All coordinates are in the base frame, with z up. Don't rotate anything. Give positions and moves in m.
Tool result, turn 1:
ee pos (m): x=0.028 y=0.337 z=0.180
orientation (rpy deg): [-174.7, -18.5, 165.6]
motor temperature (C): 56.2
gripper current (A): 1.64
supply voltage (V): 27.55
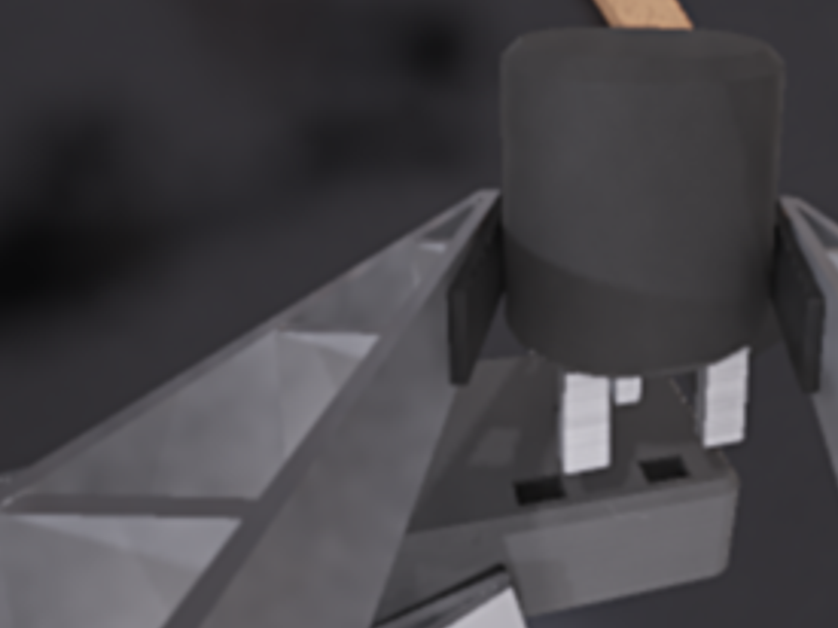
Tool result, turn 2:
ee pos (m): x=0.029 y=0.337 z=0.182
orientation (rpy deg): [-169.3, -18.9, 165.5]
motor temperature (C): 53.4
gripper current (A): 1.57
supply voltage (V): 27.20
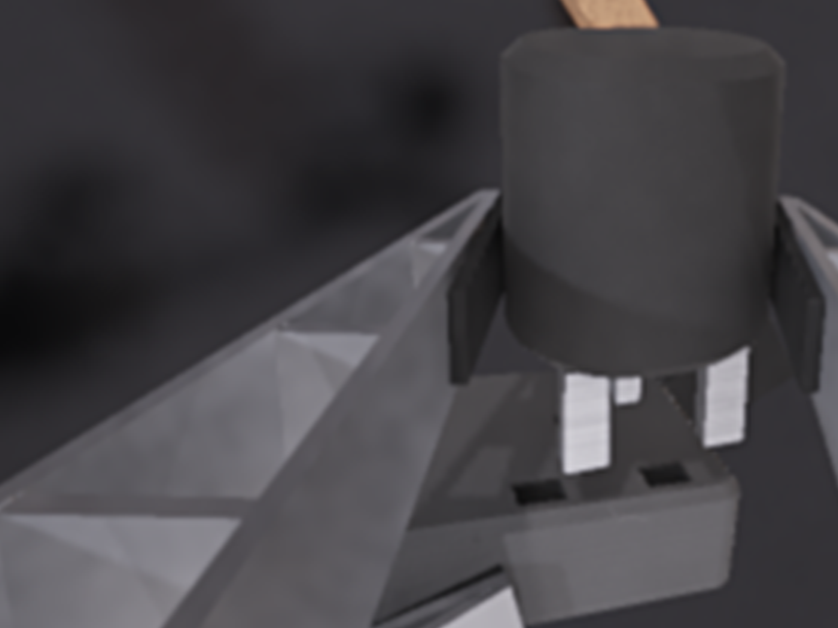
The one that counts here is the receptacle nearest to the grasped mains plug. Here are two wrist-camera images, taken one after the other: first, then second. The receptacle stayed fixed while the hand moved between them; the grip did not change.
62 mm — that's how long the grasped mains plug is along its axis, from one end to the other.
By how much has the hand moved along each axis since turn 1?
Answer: x=0.001 y=0.000 z=0.002
